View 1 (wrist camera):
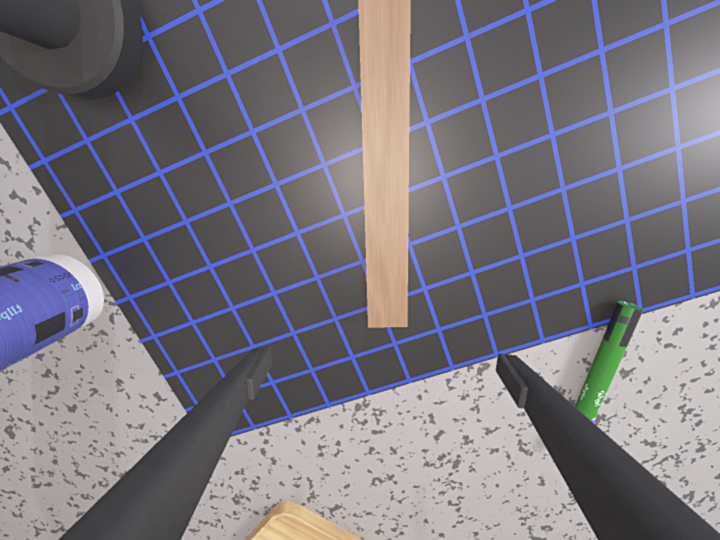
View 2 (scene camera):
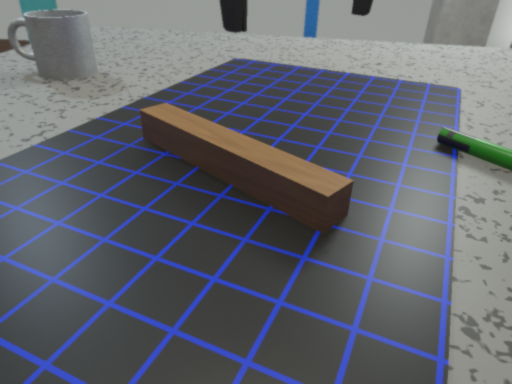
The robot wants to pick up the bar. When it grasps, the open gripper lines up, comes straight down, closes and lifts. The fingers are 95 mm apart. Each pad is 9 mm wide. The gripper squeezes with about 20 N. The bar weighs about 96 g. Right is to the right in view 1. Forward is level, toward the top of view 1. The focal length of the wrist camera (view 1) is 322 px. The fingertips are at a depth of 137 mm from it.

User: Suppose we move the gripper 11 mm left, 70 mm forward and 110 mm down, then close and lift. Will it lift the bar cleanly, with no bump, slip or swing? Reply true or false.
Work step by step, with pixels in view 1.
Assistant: Open fingertips: [295, 178] and [433, 180]
Their height above the table: 10 mm
Way in: clear.
The fingers overlap it by 18 mm from their tips.
Width at the pads: 28 mm
Once gripped, the pads press on it head-on.
Weight: about 96 g
Center of mass: [385, 181], 1 mm horizontally from the middle of where it's gripped
The pads can hold that.
Answer: true

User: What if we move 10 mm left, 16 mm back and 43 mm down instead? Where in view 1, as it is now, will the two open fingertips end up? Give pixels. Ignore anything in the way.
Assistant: [279, 338] and [447, 342]
